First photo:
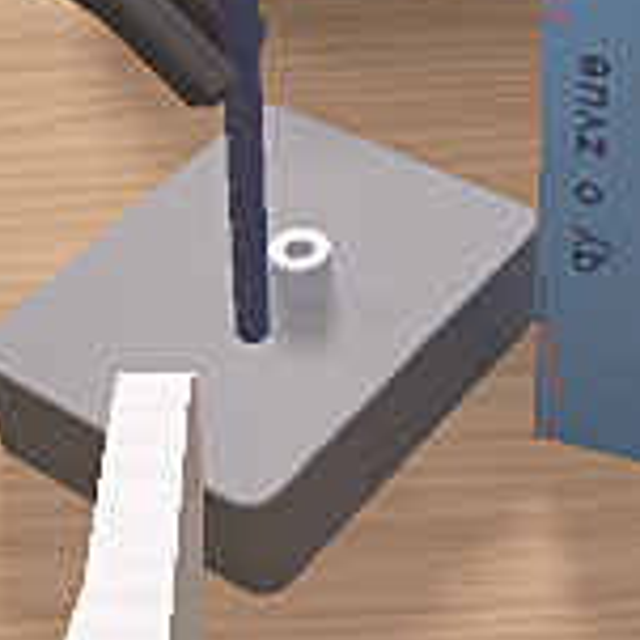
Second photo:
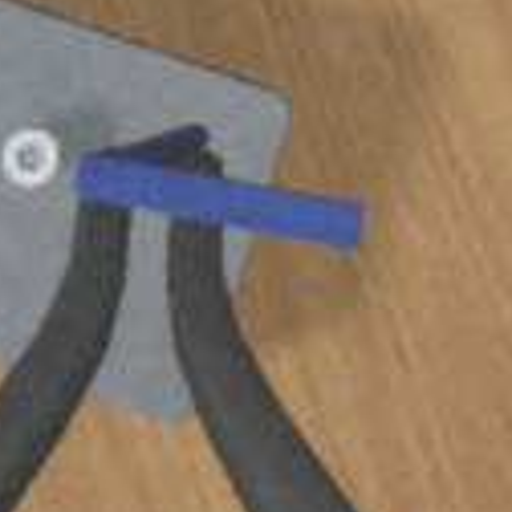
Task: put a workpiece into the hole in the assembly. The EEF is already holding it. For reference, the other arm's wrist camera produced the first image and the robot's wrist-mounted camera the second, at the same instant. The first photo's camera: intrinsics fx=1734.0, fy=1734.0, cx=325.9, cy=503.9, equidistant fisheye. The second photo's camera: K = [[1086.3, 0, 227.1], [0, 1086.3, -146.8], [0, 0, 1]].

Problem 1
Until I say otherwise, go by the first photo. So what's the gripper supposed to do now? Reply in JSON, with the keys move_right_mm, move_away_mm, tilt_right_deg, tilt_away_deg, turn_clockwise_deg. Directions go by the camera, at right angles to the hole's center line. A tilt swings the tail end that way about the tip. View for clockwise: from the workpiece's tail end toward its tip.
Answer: {"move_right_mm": 8.5, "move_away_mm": 29.4, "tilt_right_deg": -4, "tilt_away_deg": -5, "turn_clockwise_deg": 9}
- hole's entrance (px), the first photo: (299, 248)
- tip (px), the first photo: (253, 334)
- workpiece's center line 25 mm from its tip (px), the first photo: (246, 190)
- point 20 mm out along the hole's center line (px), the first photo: (289, 150)
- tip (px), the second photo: (197, 137)
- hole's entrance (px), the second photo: (30, 157)
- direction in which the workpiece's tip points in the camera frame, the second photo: [0.10, 0.20, 0.98]
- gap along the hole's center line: 0.0105 m
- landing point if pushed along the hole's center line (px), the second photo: (198, 132)
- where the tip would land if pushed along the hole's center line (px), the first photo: (260, 385)

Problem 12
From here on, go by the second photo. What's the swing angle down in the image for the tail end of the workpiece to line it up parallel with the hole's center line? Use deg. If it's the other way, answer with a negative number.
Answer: 2

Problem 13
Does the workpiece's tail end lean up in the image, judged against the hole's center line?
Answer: yes
